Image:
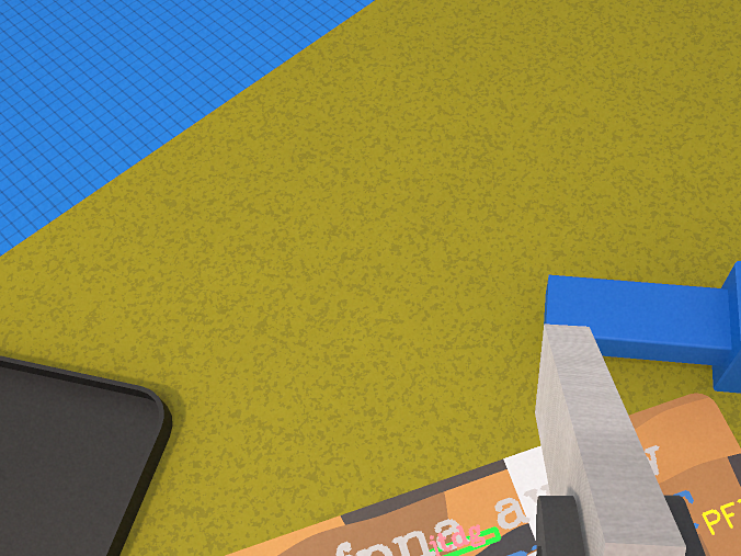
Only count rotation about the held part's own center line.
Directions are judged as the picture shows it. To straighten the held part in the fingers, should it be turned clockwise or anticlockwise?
anticlockwise
